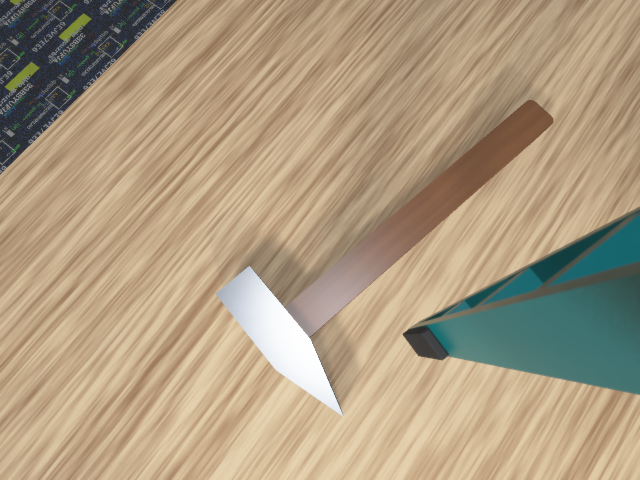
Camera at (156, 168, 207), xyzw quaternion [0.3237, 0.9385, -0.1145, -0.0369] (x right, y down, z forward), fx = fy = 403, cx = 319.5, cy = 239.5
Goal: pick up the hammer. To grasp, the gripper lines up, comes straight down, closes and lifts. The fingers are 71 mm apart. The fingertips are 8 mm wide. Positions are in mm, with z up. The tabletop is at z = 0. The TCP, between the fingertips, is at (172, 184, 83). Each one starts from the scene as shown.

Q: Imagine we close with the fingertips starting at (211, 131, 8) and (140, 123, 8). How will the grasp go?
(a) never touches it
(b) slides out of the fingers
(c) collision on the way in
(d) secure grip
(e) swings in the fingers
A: d

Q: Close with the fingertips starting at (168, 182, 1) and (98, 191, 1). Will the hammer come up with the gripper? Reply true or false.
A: false

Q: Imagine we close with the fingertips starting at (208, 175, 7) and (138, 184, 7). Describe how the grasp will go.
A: It's held firmly, and lifts cleanly.

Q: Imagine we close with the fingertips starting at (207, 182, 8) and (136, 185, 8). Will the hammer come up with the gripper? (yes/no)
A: yes
